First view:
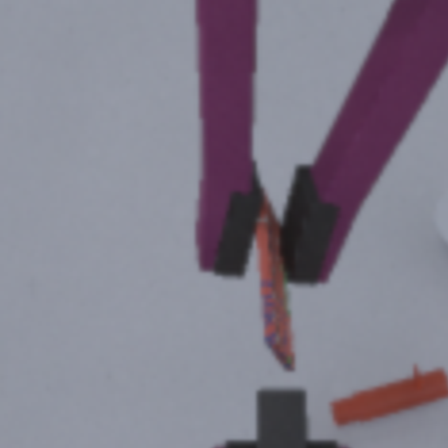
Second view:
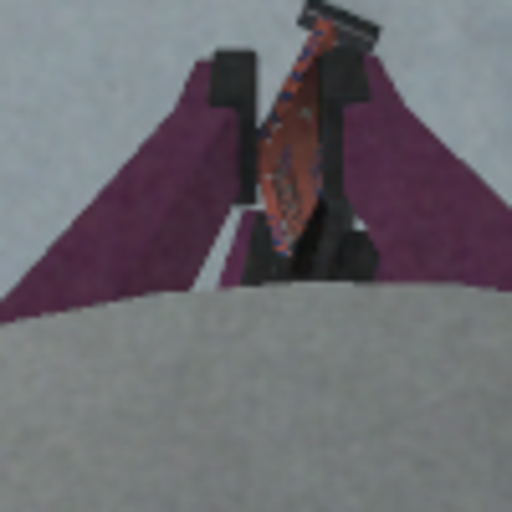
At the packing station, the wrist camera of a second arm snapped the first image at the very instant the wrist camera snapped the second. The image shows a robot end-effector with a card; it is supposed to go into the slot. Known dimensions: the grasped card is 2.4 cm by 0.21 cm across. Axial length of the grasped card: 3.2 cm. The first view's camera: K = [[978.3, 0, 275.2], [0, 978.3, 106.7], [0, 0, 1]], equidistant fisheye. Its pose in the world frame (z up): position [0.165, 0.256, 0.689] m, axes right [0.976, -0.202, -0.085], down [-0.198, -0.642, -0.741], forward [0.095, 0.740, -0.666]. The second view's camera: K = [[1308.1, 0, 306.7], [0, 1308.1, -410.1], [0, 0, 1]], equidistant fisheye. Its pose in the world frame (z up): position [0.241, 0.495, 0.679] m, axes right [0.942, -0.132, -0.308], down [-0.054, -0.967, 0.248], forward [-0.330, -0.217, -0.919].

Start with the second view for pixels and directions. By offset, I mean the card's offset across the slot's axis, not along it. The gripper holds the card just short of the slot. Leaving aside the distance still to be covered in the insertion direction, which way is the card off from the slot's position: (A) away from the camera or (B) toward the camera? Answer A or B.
B

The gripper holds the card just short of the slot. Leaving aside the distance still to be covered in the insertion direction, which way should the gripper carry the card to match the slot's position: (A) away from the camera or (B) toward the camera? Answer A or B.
A

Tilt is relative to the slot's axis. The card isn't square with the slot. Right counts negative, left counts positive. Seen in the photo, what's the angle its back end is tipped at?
4°

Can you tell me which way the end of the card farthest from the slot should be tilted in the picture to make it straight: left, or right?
Right

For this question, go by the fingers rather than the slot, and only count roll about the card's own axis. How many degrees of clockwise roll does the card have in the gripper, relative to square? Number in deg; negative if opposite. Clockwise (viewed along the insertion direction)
25

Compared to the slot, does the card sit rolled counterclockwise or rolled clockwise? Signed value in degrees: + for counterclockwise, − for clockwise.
-9

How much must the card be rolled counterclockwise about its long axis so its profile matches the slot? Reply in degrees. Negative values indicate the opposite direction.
9

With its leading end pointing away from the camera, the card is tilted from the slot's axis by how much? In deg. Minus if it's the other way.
-2
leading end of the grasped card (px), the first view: (281, 358)
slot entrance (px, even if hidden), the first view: (281, 405)
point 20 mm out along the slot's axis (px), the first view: (281, 307)
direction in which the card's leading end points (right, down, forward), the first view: [0.08, 0.87, -0.49]
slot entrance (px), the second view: (317, 208)
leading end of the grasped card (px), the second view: (313, 193)
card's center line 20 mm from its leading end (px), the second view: (301, 126)
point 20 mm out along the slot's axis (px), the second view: (316, 148)
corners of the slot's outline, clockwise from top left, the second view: (325, 143), (343, 147), (309, 276), (289, 272)
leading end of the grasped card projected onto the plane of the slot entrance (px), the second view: (314, 218)
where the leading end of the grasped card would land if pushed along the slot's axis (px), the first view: (281, 403)

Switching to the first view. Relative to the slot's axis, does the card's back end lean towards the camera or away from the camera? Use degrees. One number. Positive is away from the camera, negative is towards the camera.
1

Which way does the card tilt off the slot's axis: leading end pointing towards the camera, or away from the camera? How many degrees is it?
1° towards
